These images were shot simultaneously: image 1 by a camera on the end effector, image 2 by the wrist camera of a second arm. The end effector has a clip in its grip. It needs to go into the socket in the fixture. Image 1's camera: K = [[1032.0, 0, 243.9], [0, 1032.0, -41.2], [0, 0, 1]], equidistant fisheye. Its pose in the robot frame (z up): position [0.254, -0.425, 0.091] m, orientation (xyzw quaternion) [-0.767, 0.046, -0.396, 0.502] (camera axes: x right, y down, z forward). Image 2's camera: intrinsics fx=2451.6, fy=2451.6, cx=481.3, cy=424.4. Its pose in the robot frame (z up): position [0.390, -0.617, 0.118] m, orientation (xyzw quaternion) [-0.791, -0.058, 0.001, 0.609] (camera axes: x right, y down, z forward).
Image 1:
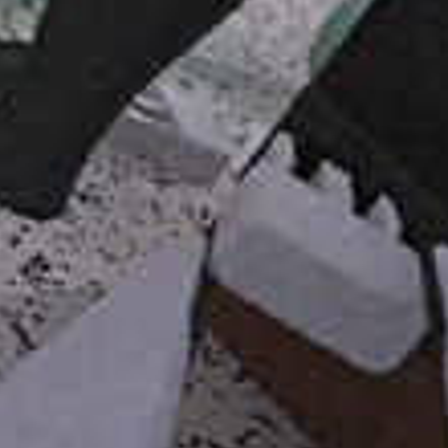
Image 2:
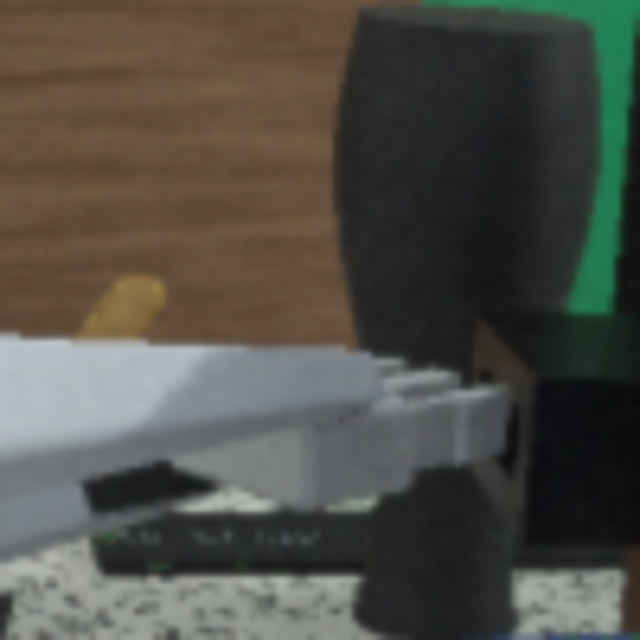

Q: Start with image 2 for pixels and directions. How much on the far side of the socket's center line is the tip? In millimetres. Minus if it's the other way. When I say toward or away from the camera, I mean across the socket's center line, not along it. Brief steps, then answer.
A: Image 2: tip at [448, 403], socket at [497, 423]
Image 1: tip at [322, 188], socket at [343, 206]
Let g be the gap along the axis, d the offset away from image 2's camera, and s the offset downward in image 2
s ≈ -2.2 mm
In image 2 it looks 5.8 mm out along the axis: 0.98 g + 0.21 d = 5.8
In image 1 it looks 2.8 mm out along the axis: 0.44 g + 0.77 d + 0.45 s = 2.8
Solving: g = 5.5 mm, d = 1.8 mm
=> 1.8

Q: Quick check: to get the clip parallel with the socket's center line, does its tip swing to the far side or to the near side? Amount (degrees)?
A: near side, 33°

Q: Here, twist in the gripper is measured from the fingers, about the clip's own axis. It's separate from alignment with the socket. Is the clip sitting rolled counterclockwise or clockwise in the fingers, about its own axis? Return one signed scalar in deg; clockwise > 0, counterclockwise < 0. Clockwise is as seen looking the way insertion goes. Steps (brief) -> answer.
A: Across its tip, its midline runs from [446, 434] to [449, 372]
Square in the fingers, that would run from [458, 433] to [437, 373]
So it's rolled about 32° clockwise
=> 32
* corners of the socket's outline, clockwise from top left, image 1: [308, 133], [417, 235], [379, 281], [274, 177]
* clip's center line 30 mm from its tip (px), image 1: [320, 288]
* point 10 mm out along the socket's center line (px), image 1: [311, 208]
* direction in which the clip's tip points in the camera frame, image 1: [0.08, -0.17, 0.98]
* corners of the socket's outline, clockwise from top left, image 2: [481, 362], [520, 412], [514, 487], [476, 433]
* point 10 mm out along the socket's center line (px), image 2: [413, 421]
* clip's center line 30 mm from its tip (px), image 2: [249, 440]
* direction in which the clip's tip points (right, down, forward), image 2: [0.71, -0.14, 0.69]
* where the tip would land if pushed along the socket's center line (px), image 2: [494, 404]
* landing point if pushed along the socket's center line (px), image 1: [340, 187]
